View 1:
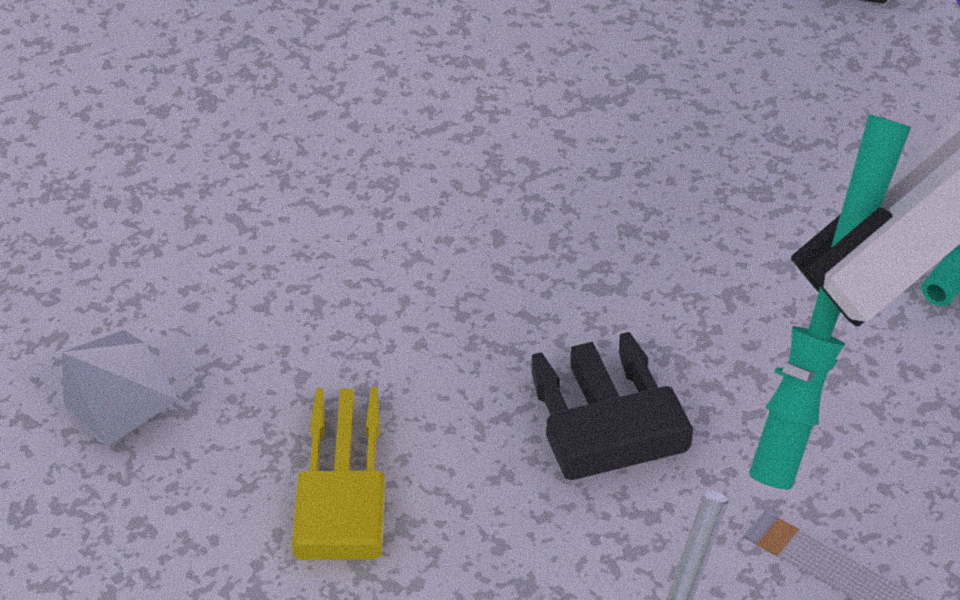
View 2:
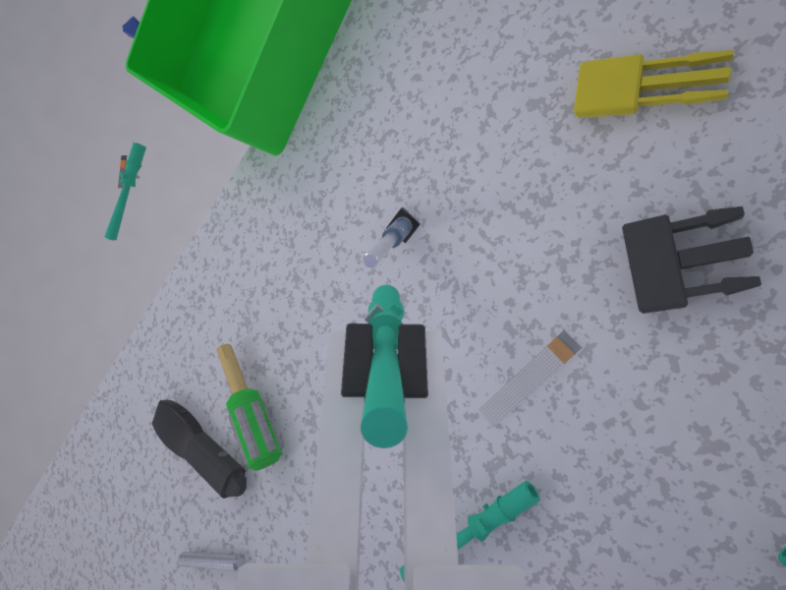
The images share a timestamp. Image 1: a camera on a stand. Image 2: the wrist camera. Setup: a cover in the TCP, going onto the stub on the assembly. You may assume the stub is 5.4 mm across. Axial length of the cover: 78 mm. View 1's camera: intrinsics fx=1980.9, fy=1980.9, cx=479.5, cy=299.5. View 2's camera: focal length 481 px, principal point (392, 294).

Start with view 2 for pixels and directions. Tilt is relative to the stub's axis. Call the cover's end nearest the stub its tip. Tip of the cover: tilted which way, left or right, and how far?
9° to the left
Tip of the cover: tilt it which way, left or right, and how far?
9° to the right
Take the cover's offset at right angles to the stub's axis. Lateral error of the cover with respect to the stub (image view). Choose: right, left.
Right
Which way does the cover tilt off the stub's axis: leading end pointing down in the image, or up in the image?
Up
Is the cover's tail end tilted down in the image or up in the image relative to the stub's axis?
Down
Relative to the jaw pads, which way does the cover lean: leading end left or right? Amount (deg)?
0°
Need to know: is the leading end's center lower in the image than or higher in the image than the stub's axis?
Lower
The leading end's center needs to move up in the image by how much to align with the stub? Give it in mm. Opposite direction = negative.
12.0
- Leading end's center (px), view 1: (770, 481)
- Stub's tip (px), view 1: (716, 496)
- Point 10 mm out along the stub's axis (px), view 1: (732, 453)
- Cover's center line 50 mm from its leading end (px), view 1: (845, 253)
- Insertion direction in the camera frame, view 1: [-0.27, 0.90, 0.33]
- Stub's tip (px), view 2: (370, 260)
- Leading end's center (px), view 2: (386, 297)
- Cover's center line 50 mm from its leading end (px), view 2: (385, 361)
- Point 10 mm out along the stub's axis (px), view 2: (364, 267)
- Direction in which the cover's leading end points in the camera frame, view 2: [-0.01, -0.31, 0.95]
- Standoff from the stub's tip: 3.3 mm
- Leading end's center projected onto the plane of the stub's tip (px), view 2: (387, 295)
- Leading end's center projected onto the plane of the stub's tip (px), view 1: (765, 495)
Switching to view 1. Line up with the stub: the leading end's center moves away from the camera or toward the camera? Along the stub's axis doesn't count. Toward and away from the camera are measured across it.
Toward
